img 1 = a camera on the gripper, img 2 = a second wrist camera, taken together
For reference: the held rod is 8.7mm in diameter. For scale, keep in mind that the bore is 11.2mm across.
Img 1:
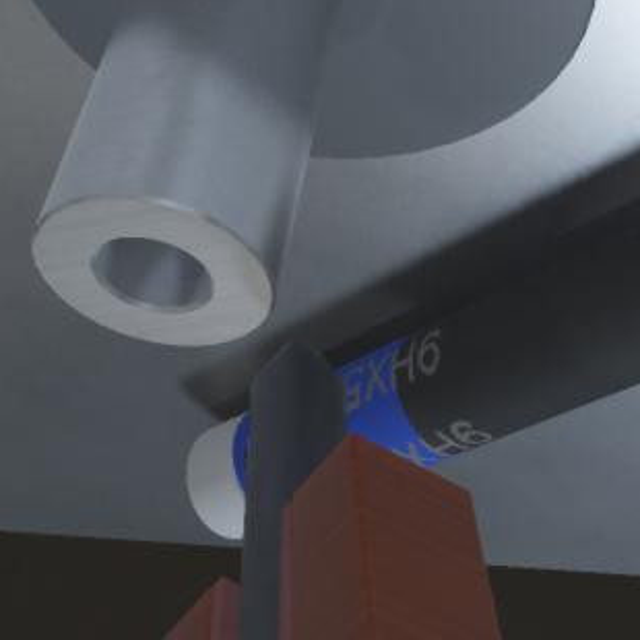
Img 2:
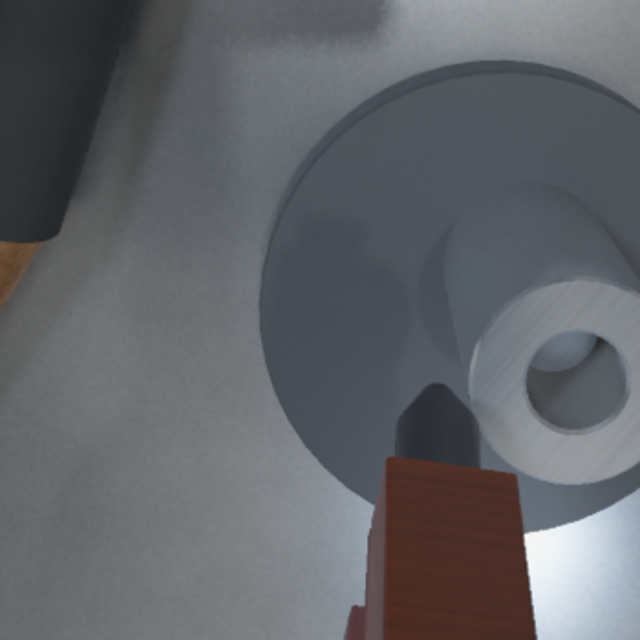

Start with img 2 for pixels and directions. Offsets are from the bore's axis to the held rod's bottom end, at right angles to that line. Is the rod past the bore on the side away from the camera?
No

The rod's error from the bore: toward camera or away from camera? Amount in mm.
Toward camera, 4 mm.

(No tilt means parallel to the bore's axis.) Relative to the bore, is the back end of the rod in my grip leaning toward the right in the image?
No

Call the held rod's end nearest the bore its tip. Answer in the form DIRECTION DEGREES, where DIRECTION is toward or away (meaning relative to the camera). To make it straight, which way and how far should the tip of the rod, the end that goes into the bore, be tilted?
away 17

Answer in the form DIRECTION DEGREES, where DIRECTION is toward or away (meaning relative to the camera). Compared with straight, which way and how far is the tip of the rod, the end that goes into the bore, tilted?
toward 17

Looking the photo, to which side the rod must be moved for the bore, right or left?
Right

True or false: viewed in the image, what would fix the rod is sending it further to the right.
True

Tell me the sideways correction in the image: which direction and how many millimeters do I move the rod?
Right, 15 mm
